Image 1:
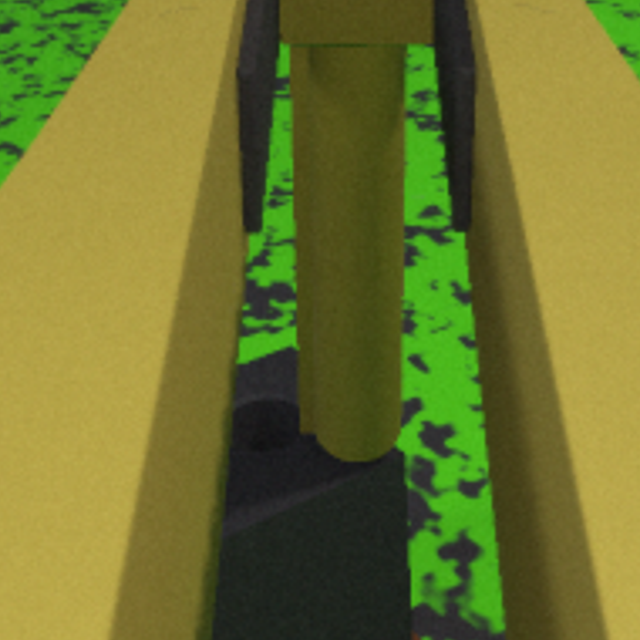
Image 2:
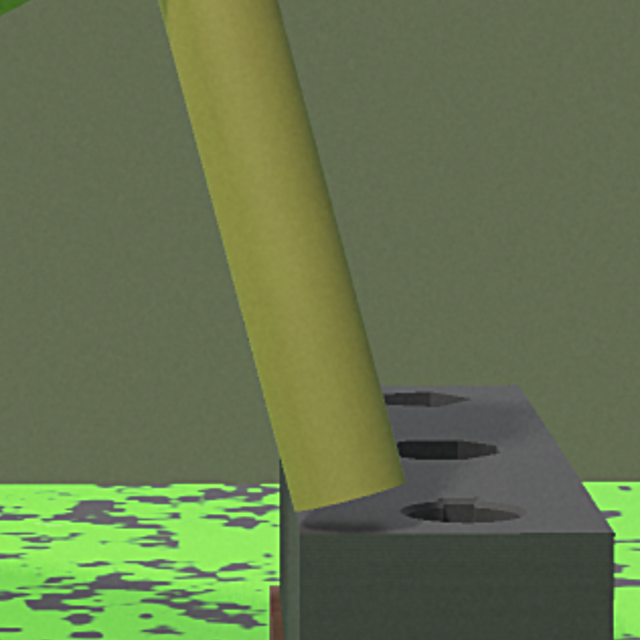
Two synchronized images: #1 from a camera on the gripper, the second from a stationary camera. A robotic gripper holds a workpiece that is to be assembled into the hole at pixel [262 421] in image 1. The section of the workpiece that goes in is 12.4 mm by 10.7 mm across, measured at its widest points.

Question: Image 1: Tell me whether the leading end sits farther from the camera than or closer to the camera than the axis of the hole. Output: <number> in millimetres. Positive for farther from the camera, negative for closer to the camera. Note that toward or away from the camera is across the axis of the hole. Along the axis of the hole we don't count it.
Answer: -6
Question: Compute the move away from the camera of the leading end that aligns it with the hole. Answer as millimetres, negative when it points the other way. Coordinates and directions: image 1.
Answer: 6
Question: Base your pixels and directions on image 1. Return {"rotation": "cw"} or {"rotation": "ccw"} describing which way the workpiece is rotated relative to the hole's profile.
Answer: {"rotation": "cw"}
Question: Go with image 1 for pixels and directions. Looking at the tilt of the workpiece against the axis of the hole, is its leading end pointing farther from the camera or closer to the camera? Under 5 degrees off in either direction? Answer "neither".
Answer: farther
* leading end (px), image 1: (357, 423)
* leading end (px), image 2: (350, 496)
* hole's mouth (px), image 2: (463, 511)
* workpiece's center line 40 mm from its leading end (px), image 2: (238, 78)
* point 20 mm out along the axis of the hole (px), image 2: (465, 302)
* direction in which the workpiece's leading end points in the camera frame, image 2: [0.26, 0.97, 0.02]
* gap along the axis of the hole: 3 mm
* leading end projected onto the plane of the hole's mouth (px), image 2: (350, 526)
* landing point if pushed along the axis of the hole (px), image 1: (358, 444)
